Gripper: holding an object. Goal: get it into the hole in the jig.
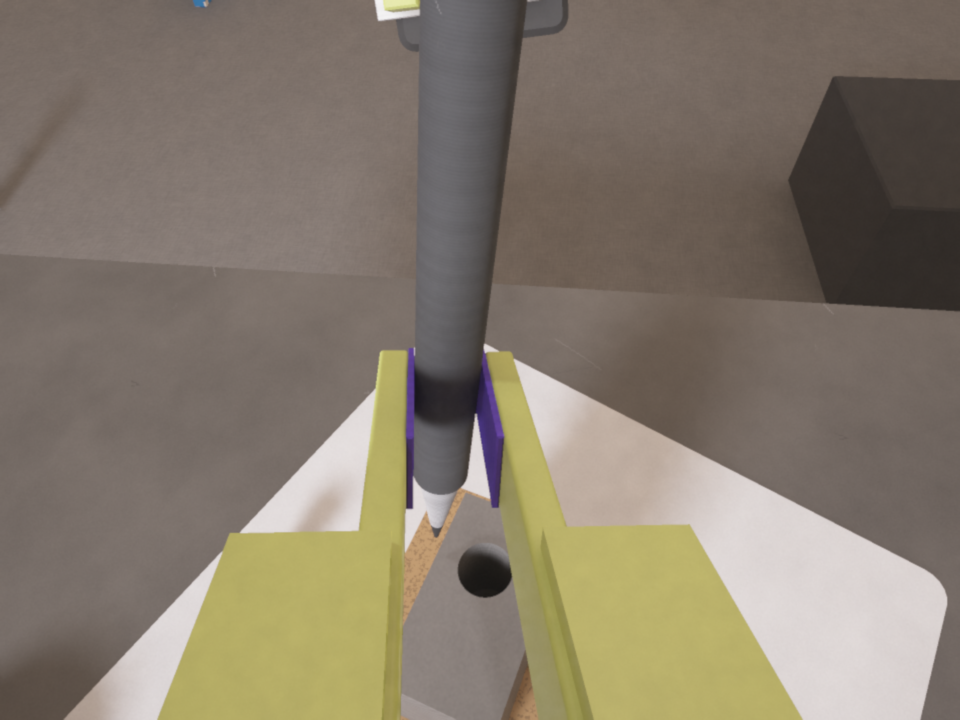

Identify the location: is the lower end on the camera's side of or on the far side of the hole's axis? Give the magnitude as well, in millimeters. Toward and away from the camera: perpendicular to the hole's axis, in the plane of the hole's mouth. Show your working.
Lower end at [436, 535], hole at [485, 569]
Gap along the axis ≈ 9.3 mm
Pushed straight in, it lands at [439, 552]
Its miss has a component of 23.3 px away from the camera
Scale that way ≈ 4.39 px/mm
Offset = 23.3 / 4.39 = 5.3 mm
Final answer: 5.3 mm to the far side
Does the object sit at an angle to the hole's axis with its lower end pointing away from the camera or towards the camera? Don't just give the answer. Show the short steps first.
Lower end at [436, 535]
50 mm back along its center line: [447, 380]
If it were straight, that would be at [412, 405]
The difference has a component of 23.0 px away from the camera
At about 5.27 px/mm, that's 23.0 / 5.27 = 4.4 mm
Its back end leans asin(4.4 / 50) = 5° that way, so its lower end points towards the camera
Final answer: Towards
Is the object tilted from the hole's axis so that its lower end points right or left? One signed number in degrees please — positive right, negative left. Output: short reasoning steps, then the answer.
Lower end at [436, 535]
50 mm back along its center line: [447, 380]
If it were straight, that would be at [412, 405]
The difference has a component of 36.5 px right
At about 6.48 px/mm, that's 36.5 / 6.48 = 5.6 mm
Its back end leans asin(5.6 / 50) = 6° that way, so its lower end points left
Final answer: -6
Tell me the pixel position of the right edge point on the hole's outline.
[512, 566]
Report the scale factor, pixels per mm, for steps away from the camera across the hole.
4.5
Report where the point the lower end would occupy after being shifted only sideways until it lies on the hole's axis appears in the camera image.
[484, 553]
